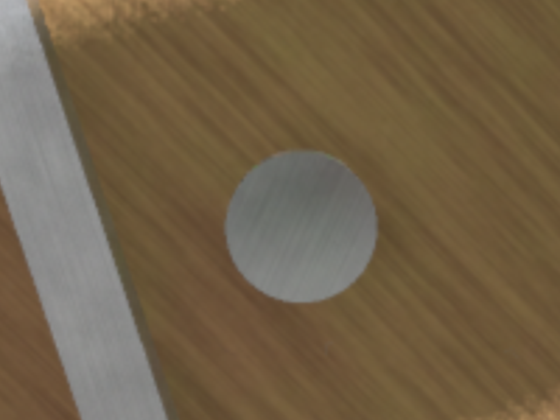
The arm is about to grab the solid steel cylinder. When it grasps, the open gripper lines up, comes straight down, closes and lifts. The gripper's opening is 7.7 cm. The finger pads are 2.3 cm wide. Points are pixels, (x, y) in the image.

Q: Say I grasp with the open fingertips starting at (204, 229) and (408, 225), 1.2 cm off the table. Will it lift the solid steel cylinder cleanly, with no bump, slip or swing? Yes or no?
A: Yes
